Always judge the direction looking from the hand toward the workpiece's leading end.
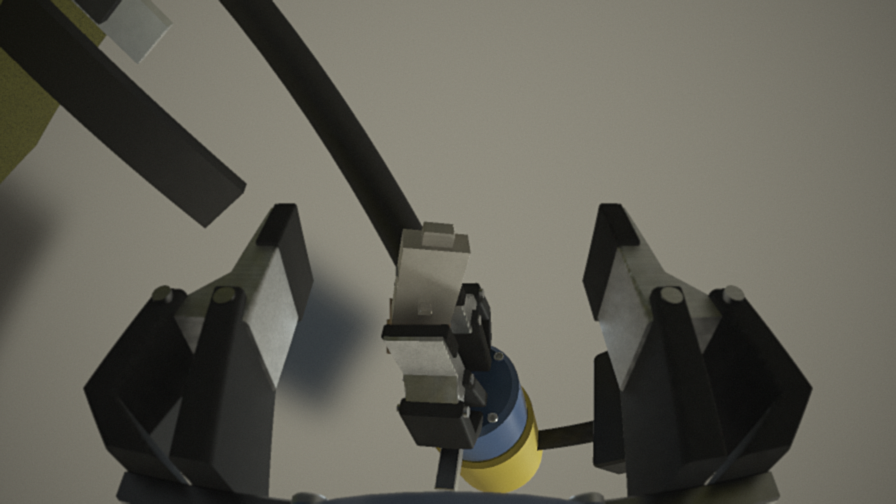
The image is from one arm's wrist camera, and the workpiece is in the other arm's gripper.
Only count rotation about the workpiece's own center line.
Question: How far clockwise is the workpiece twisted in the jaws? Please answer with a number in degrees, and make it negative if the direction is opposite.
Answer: 11
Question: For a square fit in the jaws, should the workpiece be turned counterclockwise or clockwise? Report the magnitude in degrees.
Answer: Counterclockwise, 11°
